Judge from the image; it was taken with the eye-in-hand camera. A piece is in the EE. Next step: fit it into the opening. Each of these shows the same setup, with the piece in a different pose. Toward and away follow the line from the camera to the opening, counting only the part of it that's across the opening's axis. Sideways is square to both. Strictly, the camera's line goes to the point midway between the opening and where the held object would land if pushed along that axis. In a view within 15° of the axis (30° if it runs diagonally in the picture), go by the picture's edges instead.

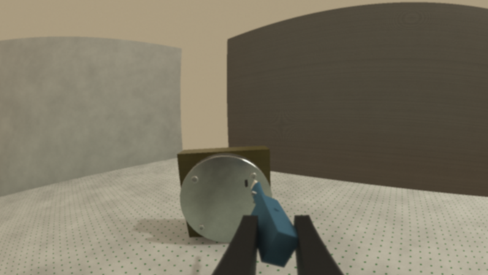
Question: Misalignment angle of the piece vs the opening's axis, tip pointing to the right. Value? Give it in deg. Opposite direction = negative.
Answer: 0
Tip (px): [253, 184]
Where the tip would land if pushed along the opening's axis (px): [250, 175]

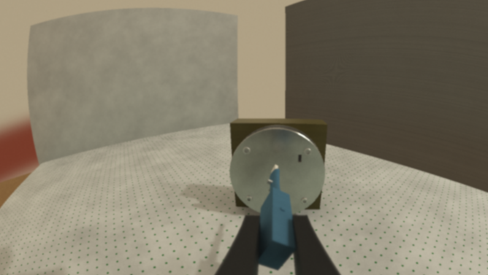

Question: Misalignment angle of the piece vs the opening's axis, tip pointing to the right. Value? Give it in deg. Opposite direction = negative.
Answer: -4
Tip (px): [274, 168]
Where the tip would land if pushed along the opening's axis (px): [276, 158]

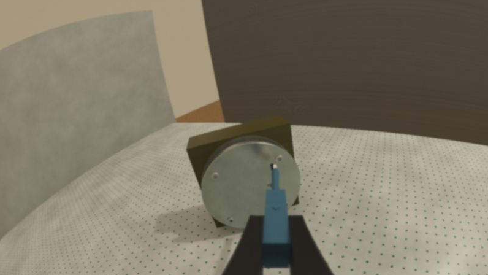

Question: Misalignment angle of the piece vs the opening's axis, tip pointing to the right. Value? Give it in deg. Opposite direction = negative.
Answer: 12
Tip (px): [275, 168]
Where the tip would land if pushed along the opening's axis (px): [271, 162]

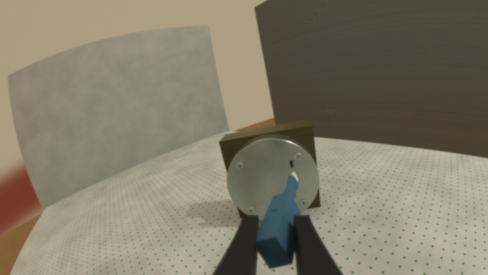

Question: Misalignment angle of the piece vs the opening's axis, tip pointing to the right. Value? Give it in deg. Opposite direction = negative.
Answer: 10
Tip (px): [294, 175]
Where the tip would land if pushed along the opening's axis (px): [291, 162]

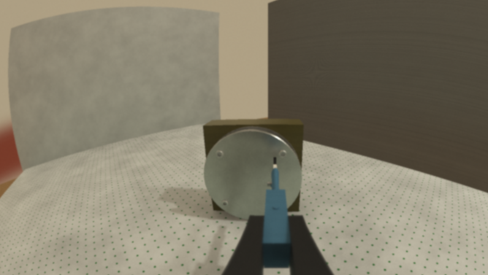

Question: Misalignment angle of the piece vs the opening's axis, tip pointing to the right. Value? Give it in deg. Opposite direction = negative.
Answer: 0
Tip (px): [275, 168]
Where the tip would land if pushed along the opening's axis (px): [274, 161]

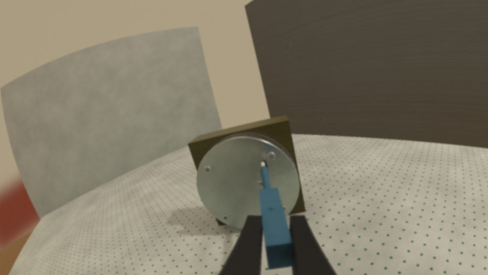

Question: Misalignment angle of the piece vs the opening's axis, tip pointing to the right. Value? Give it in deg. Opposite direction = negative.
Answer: -7
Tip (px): [263, 165]
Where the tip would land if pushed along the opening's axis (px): [263, 163]
